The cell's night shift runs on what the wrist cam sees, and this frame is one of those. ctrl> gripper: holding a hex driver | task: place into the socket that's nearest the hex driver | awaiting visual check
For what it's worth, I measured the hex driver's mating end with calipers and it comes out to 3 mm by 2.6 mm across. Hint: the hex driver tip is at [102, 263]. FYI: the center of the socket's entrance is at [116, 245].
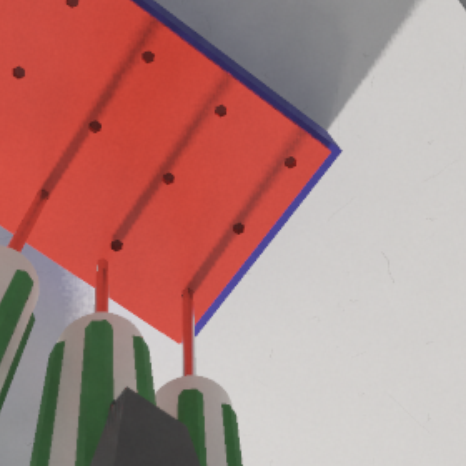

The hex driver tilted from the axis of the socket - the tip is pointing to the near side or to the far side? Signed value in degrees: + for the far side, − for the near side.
6
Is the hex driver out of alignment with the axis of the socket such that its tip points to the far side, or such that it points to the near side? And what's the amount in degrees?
far side, 6°
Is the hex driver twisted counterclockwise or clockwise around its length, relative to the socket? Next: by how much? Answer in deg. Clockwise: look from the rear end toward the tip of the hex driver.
Can't tell exactly from this view: probably between 25° clockwise and 9° counterclockwise. I'd look again from closer, or from another side.
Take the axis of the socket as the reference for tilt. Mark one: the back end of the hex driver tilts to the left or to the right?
right
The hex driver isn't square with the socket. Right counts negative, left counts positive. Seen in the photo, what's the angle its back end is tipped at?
-3°
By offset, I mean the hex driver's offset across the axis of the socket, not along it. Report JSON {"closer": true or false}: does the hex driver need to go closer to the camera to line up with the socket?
{"closer": true}
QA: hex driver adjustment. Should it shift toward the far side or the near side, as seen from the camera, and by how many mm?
Near side, 4.4 mm
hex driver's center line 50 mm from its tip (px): [101, 329]
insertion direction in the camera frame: [-0.12, -0.18, 0.98]
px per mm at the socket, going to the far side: 3.7
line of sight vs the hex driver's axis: 15°
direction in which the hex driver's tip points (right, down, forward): [-0.20, -0.09, 0.98]
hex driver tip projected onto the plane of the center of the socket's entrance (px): [103, 259]
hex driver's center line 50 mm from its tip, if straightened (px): [81, 352]
